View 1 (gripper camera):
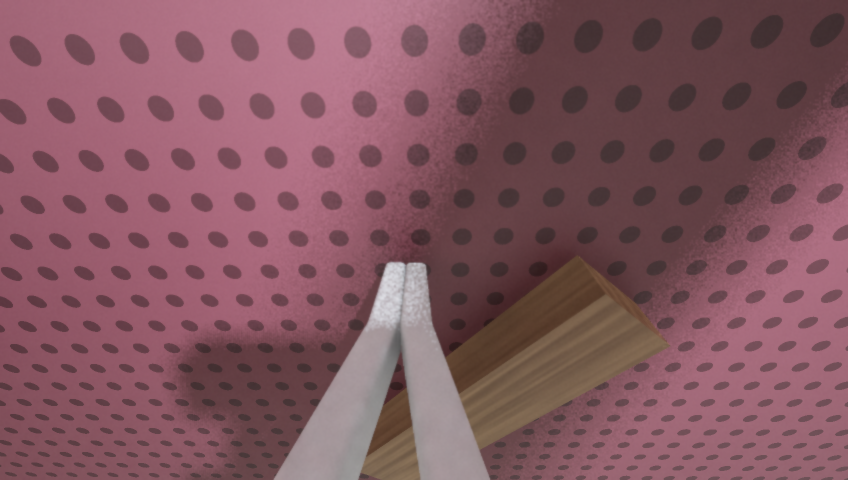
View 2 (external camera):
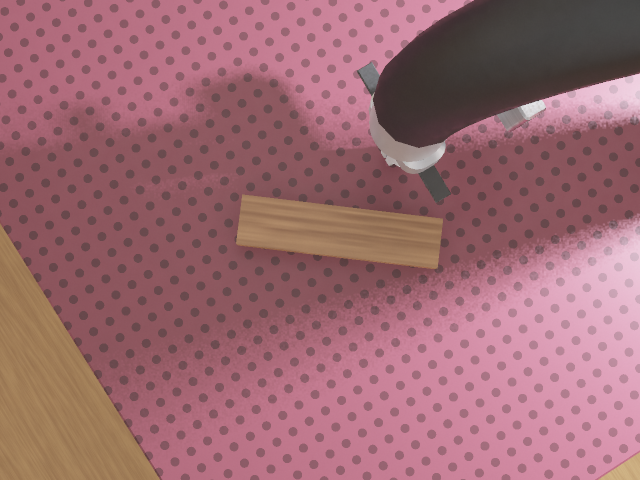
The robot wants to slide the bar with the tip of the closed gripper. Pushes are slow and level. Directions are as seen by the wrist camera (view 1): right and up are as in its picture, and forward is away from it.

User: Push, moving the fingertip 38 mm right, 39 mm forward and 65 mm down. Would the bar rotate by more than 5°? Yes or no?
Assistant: Yes
